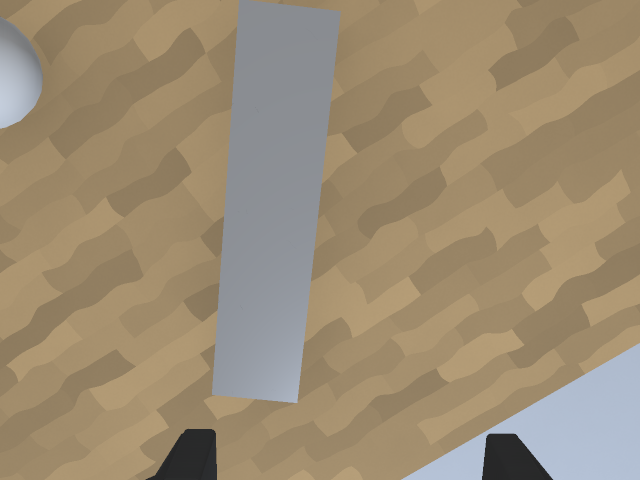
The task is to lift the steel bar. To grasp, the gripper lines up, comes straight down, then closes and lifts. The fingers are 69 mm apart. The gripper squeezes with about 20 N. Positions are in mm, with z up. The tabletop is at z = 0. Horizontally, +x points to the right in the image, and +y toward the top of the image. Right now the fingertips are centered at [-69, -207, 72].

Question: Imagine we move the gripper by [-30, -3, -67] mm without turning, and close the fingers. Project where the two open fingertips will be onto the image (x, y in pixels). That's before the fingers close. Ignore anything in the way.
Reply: [171, 358] and [350, 361]

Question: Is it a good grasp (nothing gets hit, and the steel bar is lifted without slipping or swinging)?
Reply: No.

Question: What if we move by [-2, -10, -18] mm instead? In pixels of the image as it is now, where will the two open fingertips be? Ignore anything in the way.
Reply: [222, 453] and [452, 457]
